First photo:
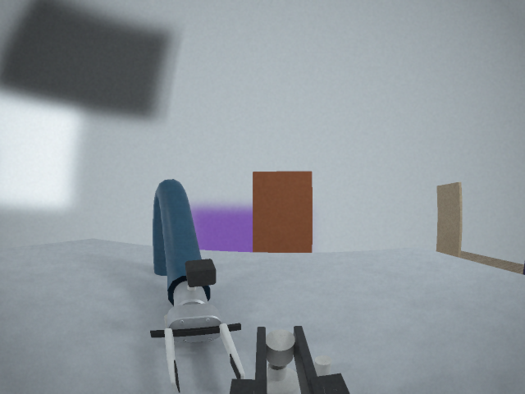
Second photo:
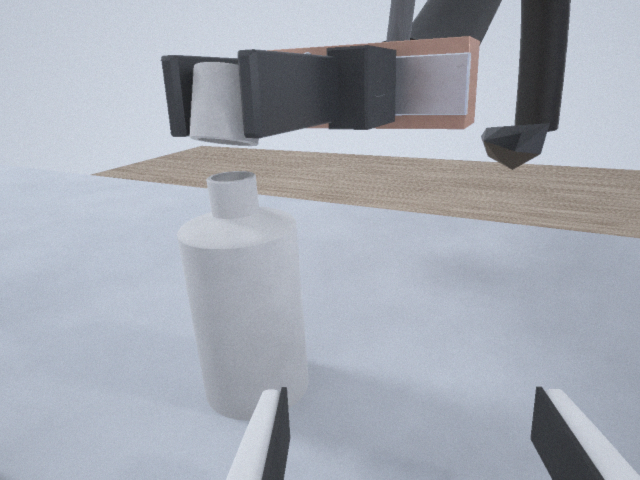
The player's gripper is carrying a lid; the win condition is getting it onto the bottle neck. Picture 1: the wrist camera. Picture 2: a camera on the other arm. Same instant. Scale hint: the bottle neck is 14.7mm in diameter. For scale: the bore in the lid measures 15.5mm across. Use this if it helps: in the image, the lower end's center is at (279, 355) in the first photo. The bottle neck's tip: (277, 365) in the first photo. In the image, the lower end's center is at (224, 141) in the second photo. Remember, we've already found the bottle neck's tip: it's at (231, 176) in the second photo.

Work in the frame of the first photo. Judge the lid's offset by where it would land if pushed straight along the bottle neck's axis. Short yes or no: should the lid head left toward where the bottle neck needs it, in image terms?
Yes

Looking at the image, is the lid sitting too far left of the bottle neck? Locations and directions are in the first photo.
No

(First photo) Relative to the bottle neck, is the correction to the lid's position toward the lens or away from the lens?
Away from the lens

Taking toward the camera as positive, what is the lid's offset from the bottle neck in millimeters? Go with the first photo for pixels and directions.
0.7 mm

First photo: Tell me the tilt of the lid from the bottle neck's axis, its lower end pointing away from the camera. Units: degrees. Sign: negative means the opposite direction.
18

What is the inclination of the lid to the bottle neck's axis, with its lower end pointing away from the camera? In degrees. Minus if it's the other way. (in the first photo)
18
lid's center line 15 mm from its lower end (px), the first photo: (280, 344)
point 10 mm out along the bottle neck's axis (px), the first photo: (277, 355)
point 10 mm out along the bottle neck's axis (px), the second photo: (226, 143)
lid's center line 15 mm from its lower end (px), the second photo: (227, 90)
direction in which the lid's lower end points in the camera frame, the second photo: [-0.09, 0.99, 0.10]
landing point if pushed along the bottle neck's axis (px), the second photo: (228, 175)
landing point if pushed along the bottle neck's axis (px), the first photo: (279, 365)
